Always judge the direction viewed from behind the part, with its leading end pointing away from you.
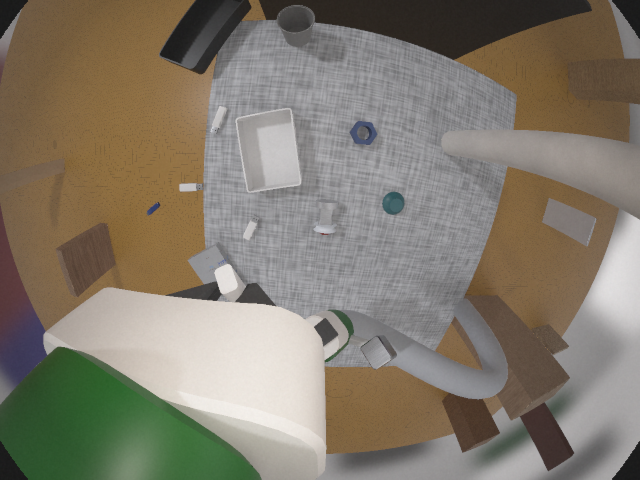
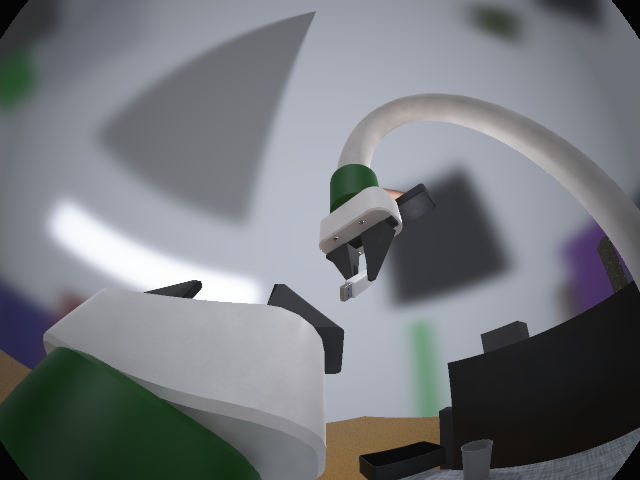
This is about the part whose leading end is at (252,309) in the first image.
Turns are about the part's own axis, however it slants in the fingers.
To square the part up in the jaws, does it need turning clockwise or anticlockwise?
clockwise

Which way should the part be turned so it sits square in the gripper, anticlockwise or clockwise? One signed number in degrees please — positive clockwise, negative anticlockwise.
28
